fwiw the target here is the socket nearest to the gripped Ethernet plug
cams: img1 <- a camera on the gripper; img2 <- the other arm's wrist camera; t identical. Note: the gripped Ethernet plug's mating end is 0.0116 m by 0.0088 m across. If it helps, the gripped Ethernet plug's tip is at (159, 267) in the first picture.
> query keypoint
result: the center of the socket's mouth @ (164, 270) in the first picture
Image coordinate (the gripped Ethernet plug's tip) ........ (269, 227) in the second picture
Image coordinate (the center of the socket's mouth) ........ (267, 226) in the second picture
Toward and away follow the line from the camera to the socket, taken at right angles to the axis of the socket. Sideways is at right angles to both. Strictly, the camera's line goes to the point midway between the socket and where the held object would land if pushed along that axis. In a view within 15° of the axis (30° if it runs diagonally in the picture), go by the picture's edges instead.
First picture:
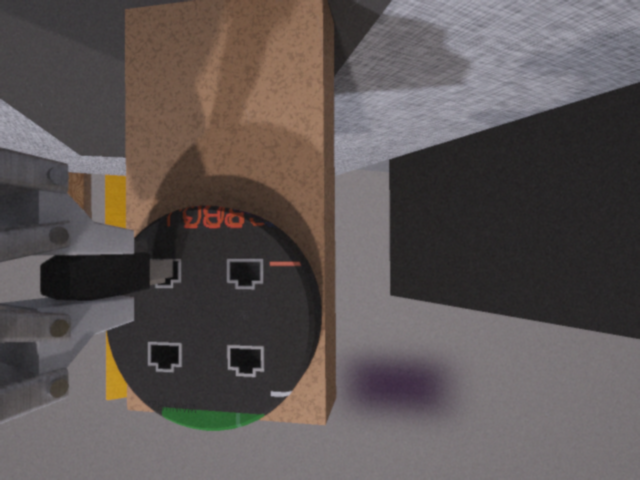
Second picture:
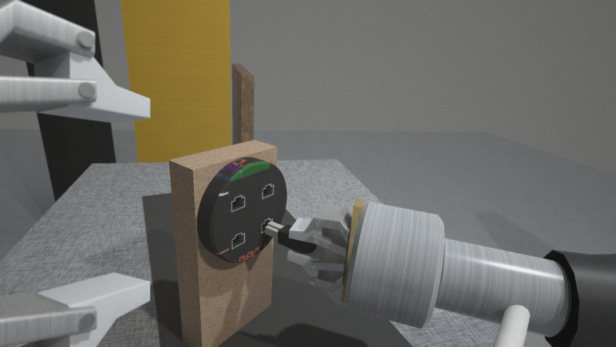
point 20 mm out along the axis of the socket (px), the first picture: (130, 274)
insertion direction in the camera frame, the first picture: [0.19, 0.00, 0.98]
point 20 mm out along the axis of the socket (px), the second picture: (284, 234)
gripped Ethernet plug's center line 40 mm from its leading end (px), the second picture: (306, 243)
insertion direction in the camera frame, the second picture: [-0.80, -0.26, 0.54]
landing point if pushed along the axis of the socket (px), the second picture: (267, 226)
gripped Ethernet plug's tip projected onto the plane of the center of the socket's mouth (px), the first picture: (162, 267)

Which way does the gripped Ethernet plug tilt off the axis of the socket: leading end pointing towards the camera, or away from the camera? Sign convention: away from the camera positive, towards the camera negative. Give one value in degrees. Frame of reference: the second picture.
-1

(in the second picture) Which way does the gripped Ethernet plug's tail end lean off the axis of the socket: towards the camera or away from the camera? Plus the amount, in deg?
away, 1°

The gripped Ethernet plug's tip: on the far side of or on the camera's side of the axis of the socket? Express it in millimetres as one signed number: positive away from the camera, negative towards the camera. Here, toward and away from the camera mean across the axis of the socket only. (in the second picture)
1

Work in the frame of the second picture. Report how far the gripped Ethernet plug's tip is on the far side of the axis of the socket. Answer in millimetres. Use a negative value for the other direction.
1

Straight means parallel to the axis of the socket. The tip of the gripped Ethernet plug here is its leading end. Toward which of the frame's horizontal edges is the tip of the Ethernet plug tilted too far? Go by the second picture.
Toward the bottom edge

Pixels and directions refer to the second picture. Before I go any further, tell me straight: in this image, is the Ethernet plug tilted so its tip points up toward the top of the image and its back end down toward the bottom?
No

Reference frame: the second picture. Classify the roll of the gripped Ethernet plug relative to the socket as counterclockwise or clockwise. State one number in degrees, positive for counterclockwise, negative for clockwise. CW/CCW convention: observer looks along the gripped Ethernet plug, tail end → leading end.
0
